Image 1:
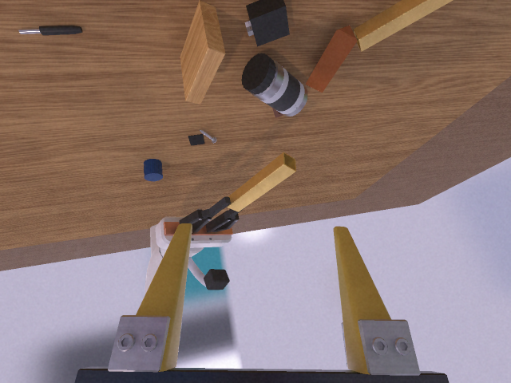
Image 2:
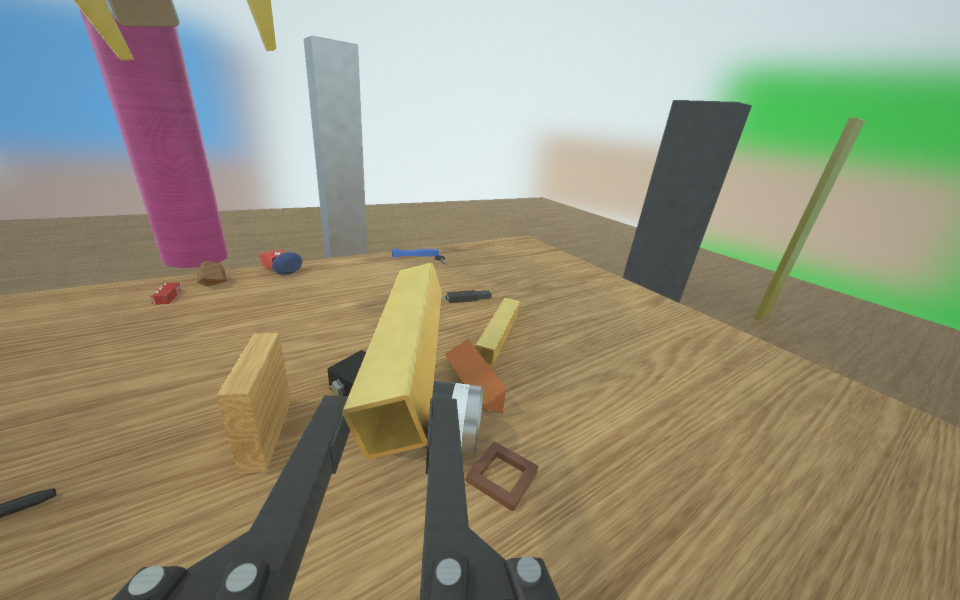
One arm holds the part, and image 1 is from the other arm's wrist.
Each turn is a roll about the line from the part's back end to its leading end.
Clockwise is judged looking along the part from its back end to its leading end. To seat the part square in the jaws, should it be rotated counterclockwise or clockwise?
Clockwise

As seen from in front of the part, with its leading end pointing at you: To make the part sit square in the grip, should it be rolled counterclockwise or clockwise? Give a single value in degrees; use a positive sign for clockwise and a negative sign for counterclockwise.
-19

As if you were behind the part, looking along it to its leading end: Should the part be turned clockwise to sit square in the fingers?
Yes

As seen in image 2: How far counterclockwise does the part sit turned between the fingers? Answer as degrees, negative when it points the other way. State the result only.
19
